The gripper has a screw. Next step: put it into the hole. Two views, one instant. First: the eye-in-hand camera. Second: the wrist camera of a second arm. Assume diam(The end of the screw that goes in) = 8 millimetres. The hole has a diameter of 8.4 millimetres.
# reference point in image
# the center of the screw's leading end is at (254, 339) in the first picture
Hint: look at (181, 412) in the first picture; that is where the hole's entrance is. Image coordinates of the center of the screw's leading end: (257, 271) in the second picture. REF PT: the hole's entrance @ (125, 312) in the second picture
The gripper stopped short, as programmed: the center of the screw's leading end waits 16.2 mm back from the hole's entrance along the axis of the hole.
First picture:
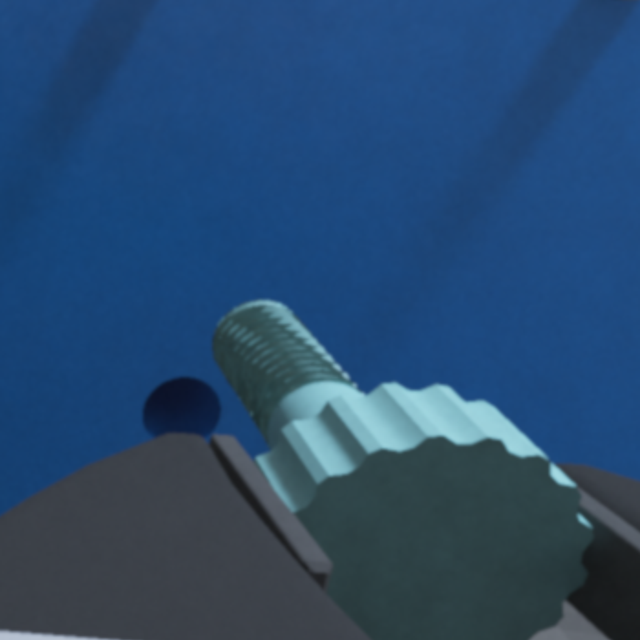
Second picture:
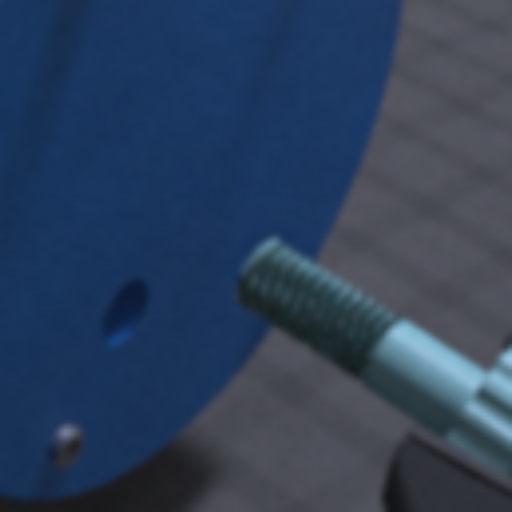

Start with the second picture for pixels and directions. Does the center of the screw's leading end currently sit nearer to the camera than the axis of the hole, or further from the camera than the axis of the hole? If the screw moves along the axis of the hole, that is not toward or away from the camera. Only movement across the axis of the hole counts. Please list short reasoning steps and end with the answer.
The second picture: leading end at (257, 271), hole at (125, 312)
The first picture: leading end at (254, 339), hole at (181, 412)
Let g be the gap along the axis, d the offset away from the second picture's camera, and s the offset downward in the second picture
s ≈ -10.5 mm
In the second picture it looks 9.8 mm out along the axis: 0.88 g + 0.47 d + 0.02 s = 9.8
In the first picture it looks -2.1 mm out along the axis: 0.46 g + 0.88 d + 0.14 s = -2.1
Solving: g = 16.3 mm, d = -9.2 mm
Answer: nearer
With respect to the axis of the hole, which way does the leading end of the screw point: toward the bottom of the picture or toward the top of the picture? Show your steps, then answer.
Leading end at (257, 271)
30 mm back along its center line: (499, 430)
If it were straight, that would be at (509, 405)
The difference has a component of 26.0 px toward the bottom of the picture
At about 10.39 px/mm, that's 26.0 / 10.39 = 2.5 mm
Its rear end leans asin(2.5 / 30) = 5° that way, so its leading end points toward the top of the picture
Answer: up
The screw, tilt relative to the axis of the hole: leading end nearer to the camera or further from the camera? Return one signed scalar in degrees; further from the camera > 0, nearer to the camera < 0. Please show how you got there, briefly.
If it were straight, the screw would be seen about 66° from end-on
It's seen about 69° from end-on
Its rear end leans 69 - 66 = 3° further from the camera, so its leading end points nearer to the camera
Answer: -3
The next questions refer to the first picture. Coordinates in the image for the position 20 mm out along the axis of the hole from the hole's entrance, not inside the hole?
(240, 497)
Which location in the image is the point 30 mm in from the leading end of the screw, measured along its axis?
(394, 530)
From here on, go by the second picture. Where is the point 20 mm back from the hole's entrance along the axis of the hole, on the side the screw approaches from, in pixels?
(269, 391)
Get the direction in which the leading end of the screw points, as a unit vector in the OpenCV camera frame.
[-0.73, -0.55, 0.40]
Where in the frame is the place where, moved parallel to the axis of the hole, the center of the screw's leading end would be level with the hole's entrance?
(134, 209)
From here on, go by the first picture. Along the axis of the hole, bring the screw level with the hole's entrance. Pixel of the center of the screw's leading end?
(203, 289)
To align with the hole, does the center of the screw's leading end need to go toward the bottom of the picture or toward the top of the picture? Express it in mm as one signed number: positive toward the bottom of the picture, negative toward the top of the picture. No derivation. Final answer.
13.9
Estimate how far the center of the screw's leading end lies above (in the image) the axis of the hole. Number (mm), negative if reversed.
13.9
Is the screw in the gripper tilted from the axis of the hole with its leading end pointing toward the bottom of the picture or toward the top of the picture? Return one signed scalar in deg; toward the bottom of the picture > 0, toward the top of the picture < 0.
-6
